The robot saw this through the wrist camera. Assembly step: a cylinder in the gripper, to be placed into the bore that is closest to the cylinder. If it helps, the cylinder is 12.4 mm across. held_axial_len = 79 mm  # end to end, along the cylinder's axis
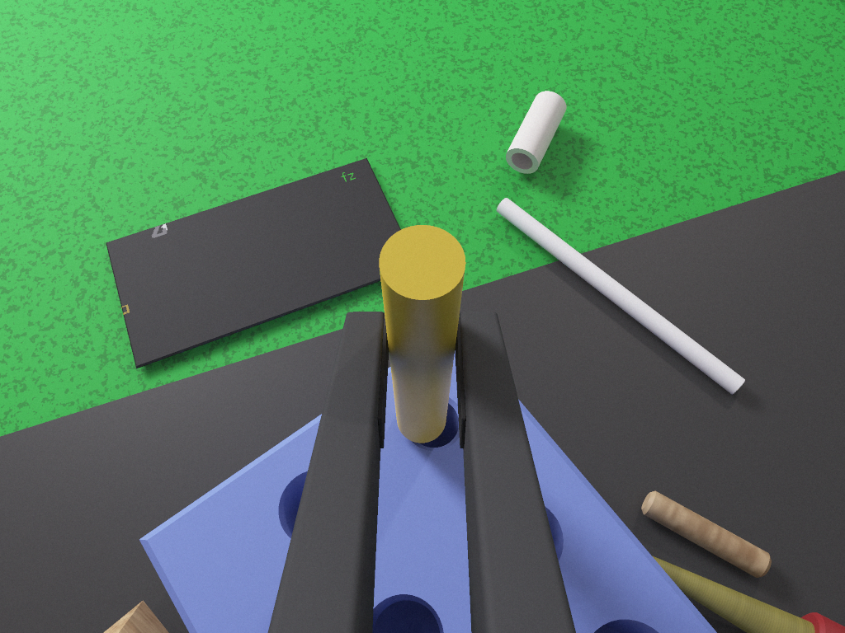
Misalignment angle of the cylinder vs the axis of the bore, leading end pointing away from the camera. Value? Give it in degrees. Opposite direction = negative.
0
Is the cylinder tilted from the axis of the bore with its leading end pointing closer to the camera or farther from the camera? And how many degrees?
0°
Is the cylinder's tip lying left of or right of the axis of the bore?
Left
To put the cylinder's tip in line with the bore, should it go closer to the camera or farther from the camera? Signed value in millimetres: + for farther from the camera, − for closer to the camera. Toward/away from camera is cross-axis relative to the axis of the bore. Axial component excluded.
-0.1
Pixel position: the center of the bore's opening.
[433, 421]
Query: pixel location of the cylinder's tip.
[421, 418]
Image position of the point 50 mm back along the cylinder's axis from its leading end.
[421, 340]
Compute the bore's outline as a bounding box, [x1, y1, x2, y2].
[408, 397, 459, 446]
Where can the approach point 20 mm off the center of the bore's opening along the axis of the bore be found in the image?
[435, 396]
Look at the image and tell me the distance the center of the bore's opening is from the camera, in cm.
16.9 cm
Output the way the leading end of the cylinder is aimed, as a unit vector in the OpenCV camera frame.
[0.00, 0.43, 0.90]
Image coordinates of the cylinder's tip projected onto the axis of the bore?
[433, 419]
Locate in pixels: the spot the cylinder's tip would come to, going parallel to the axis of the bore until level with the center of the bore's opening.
[421, 420]
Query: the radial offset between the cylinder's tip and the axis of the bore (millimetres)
3.1 mm
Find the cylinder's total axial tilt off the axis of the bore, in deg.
0°
